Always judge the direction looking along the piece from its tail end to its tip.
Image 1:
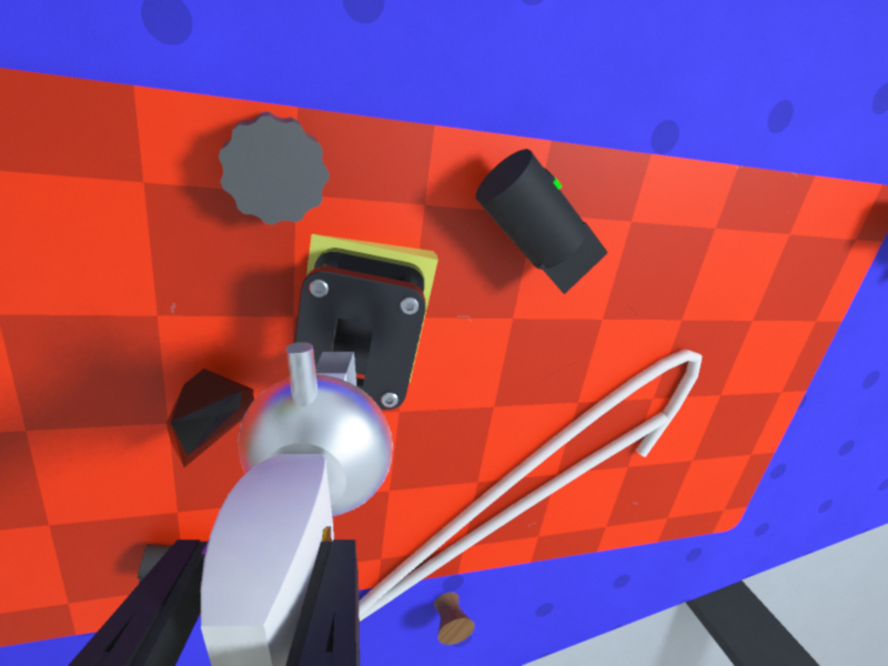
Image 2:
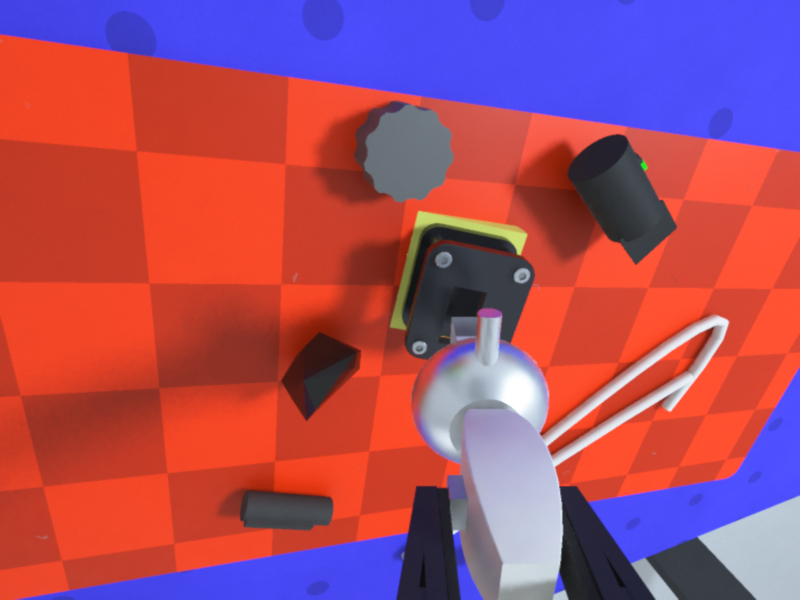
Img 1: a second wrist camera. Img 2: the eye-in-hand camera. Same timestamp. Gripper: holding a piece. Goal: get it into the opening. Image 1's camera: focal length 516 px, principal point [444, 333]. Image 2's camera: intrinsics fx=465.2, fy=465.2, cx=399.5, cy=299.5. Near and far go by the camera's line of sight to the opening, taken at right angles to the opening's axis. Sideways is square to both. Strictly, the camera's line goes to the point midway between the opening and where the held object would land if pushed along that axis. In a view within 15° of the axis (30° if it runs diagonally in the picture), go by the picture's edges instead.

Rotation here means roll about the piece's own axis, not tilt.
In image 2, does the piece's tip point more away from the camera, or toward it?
Away
